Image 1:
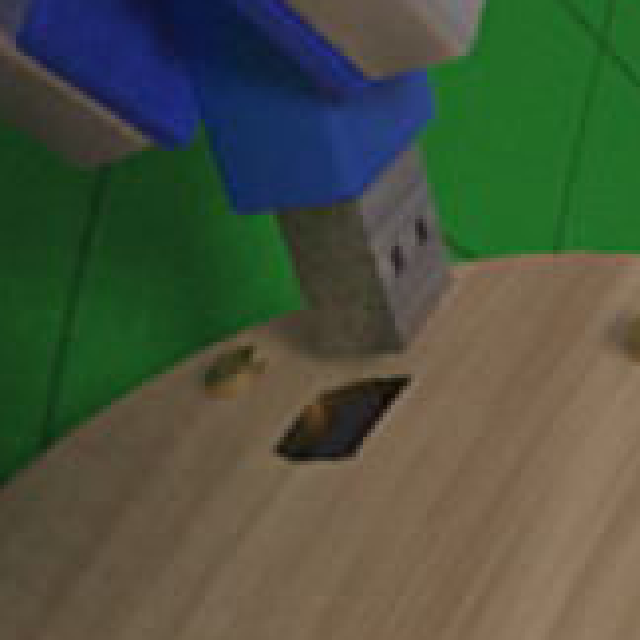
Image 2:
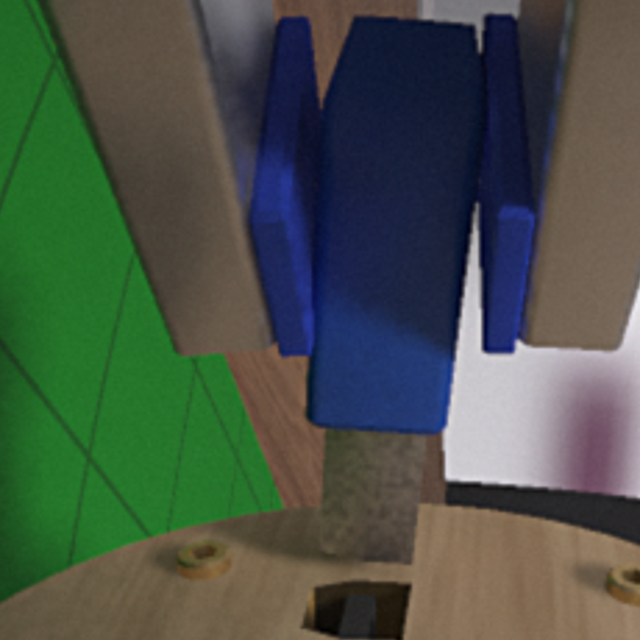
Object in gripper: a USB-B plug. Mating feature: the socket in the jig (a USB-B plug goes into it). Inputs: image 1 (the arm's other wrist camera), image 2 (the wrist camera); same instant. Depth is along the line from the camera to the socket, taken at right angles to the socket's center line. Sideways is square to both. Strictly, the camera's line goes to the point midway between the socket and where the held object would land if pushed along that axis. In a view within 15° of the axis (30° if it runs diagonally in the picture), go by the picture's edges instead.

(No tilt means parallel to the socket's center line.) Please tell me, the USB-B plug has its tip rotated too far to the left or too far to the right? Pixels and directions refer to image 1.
Too far to the left.

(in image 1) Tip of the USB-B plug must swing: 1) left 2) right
2

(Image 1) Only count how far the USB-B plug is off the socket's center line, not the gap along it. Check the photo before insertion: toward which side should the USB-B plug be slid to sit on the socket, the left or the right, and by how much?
The left, 5 mm

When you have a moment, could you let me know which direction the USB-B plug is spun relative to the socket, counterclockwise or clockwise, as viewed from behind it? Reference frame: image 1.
Counterclockwise

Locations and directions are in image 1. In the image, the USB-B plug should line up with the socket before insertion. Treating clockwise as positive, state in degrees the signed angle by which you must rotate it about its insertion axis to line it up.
+4.2°

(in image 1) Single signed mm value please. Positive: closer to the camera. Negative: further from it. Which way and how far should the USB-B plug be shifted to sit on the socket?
6

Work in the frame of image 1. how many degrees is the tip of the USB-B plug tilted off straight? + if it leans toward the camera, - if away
-2.8°
